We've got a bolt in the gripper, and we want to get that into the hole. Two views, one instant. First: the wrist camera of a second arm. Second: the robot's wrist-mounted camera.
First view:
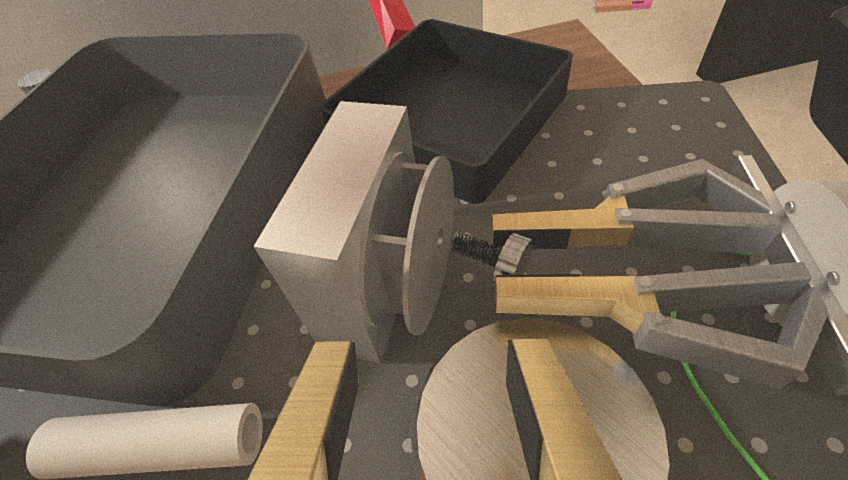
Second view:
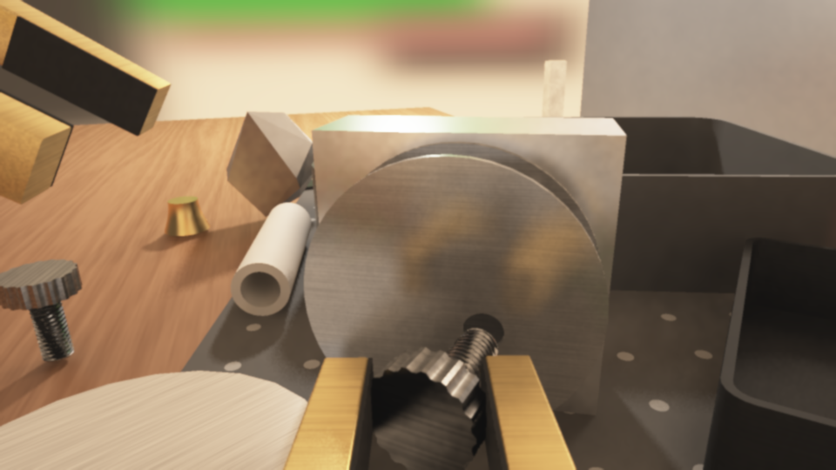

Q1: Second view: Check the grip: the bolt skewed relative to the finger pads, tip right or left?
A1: Right

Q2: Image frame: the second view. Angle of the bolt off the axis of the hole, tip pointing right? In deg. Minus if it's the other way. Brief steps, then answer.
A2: Tip at (479, 345)
30 mm back along its center line: (421, 418)
If it were straight, that would be at (461, 428)
The difference has a component of 41.3 px left
At about 5.3 px/mm, that's 41.3 / 5.3 = 7.8 mm
Its back end leans asin(7.8 / 30) = 15° that way, so its tip points right
Final answer: 15

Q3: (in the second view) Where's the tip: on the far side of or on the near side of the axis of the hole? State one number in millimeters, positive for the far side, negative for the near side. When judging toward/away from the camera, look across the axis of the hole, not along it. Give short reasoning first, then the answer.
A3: The second view: tip at (479, 345), hole at (482, 332)
The first view: tip at (454, 240), hole at (440, 238)
Let g be the gap along the axis, d the offset away from the second view's camera, and s the offset to the right in the second view
s ≈ -0.1 mm
In the second view it looks 3.3 mm out along the axis: 0.5 g + 0.87 d = 3.3
In the first view it looks 6.7 mm out along the axis: 0.98 g + 0.14 d + 0.14 s = 6.7
Solving: g = 6.9 mm, d = -0.2 mm
Final answer: -0.2

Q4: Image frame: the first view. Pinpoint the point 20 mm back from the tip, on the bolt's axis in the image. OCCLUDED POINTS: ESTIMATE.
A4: (496, 256)

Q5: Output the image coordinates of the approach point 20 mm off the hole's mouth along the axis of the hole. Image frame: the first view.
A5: (484, 245)

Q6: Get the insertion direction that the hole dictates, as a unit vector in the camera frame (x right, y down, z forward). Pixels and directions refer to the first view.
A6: [-0.96, -0.14, 0.23]

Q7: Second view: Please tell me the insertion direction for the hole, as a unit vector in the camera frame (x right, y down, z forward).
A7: [0.21, -0.33, 0.92]

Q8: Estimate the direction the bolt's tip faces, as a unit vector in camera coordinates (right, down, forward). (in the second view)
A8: [0.46, -0.30, 0.84]

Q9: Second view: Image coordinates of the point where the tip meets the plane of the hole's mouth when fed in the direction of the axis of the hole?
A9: (482, 331)

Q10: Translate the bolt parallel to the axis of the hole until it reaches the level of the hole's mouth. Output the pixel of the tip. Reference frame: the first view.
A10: (440, 238)
